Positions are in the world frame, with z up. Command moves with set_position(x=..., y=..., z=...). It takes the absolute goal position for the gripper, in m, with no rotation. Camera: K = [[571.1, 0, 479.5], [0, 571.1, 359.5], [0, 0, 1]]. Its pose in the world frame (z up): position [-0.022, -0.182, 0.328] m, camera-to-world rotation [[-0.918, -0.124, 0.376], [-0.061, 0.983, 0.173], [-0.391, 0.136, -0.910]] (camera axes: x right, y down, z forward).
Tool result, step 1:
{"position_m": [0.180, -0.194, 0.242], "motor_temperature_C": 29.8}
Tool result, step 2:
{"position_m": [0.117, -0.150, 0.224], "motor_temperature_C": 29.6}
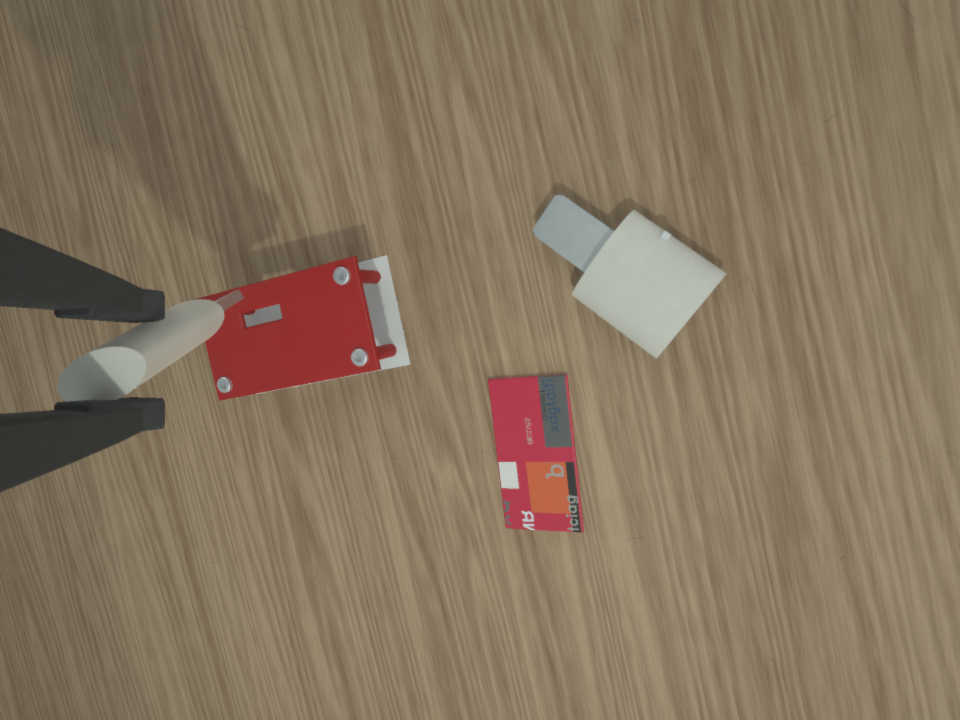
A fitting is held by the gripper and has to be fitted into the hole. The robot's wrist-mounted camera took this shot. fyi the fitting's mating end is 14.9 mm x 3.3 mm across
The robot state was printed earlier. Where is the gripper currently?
[0.117, -0.150, 0.224]

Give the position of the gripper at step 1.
[0.180, -0.194, 0.242]

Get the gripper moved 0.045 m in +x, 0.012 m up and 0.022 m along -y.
set_position(x=0.162, y=-0.172, z=0.236)

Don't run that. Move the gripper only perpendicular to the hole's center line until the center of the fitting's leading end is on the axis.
set_position(x=0.117, y=-0.144, z=0.224)
